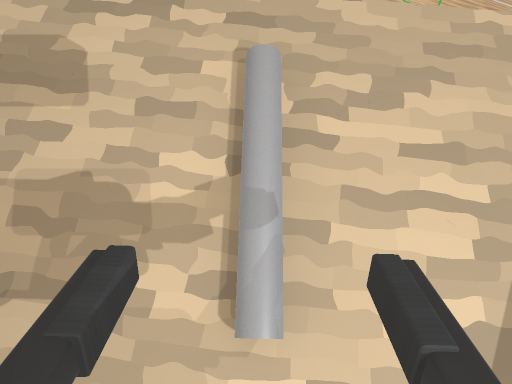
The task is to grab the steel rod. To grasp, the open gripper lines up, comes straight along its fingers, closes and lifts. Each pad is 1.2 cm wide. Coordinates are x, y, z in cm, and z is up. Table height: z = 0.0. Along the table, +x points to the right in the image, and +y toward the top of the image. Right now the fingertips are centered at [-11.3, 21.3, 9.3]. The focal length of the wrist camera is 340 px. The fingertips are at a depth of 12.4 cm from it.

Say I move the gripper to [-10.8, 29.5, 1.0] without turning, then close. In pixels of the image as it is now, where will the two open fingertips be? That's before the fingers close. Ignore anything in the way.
[198, 161] and [322, 165]

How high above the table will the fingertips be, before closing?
1.0 cm

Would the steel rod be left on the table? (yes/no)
no

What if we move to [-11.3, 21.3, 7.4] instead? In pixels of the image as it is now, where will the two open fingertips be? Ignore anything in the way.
[151, 269] and [354, 276]

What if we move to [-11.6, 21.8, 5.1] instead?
[160, 267] and [334, 272]
